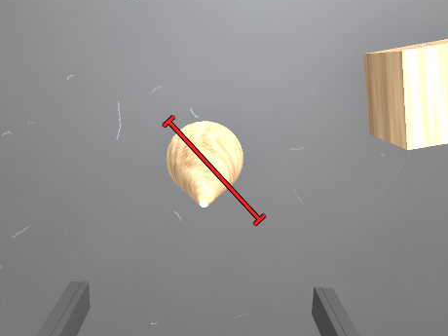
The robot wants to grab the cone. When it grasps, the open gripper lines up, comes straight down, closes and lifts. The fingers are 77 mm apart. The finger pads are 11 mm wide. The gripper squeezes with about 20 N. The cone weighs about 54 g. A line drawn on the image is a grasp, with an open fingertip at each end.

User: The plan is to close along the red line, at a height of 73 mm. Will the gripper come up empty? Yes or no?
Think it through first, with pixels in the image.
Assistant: Open fingertips: (168, 121) and (259, 219)
Way in: clear.
The fingers overlap it by 12 mm from their tips.
They meet a corner or a slope.
That's too steep for friction to hold.
Answer: Yes
